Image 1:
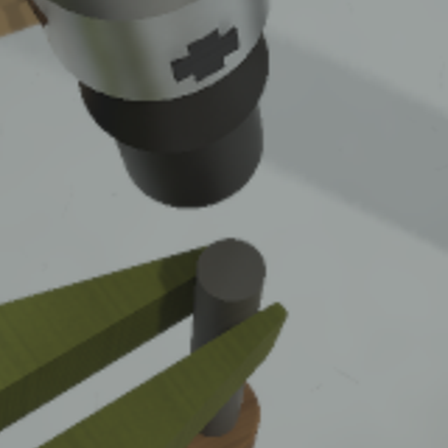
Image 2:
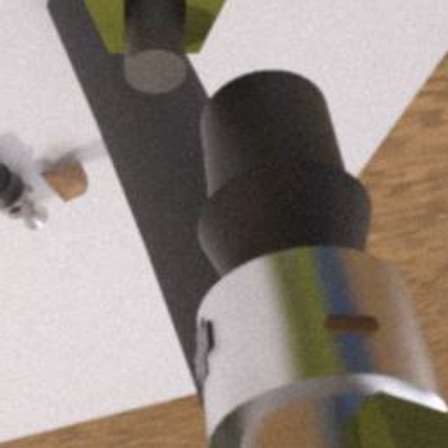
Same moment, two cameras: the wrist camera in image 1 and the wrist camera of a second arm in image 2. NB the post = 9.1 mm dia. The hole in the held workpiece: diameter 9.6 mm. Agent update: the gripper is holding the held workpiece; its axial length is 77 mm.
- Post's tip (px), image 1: (231, 269)
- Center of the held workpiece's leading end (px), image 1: (192, 144)
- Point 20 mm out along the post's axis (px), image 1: (241, 197)
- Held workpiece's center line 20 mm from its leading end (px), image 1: (173, 70)
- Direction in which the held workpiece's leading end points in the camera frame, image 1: [0.15, 0.37, 0.92]
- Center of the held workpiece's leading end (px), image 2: (263, 119)
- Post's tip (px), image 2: (155, 72)
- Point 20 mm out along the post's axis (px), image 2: (156, 182)
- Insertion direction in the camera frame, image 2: [-0.01, -0.82, 0.57]
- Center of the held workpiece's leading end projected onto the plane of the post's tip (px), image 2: (261, 97)
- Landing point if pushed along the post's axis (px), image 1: (191, 161)

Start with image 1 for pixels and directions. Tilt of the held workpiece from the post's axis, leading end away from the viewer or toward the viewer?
Away

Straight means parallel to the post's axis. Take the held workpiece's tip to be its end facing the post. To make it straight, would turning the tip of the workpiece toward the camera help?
Yes

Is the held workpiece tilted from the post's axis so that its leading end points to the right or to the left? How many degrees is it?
8 degrees right

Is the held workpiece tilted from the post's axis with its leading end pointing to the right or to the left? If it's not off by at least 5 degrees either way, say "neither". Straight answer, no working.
Right

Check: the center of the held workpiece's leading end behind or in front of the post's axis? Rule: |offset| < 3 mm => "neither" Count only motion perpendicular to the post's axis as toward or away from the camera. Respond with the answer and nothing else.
Behind

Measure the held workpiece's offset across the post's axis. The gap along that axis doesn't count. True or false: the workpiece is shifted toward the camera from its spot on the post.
False

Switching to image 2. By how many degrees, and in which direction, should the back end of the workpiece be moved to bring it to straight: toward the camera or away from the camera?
9°, away from the camera

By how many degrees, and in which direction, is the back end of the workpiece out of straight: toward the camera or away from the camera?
9°, toward the camera

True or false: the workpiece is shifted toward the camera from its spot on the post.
False

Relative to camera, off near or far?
Far
